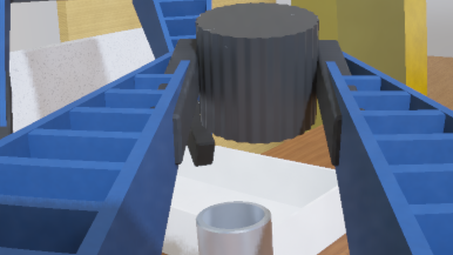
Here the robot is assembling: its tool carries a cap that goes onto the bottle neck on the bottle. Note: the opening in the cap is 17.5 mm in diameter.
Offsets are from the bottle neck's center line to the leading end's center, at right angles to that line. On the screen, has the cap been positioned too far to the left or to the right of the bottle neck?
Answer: It has been positioned too far to the right.

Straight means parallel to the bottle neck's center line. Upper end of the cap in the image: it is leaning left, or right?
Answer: right

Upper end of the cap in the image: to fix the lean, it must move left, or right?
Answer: left

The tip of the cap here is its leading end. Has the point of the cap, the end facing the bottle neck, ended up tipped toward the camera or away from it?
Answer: Away from it

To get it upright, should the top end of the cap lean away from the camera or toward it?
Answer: away

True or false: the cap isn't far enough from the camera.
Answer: True
